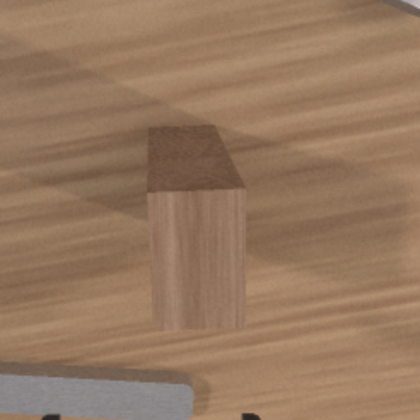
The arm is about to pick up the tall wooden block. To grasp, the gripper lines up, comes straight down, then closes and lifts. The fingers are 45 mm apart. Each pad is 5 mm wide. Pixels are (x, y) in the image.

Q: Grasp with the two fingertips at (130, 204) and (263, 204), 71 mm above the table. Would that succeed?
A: Yes.
